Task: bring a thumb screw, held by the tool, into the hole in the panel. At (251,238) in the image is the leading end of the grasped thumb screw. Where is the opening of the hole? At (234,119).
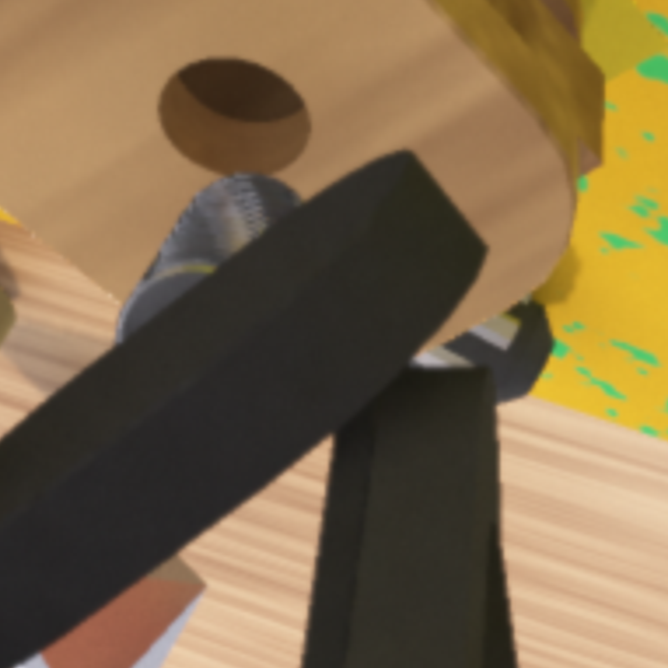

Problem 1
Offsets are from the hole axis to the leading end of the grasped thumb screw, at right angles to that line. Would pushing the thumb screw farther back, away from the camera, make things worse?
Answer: Yes
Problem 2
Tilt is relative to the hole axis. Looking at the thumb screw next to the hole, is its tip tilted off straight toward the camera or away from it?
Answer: Its tip is tilted off away from the camera.
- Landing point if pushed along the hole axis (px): (265,169)
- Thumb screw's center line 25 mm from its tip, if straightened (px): (196,508)
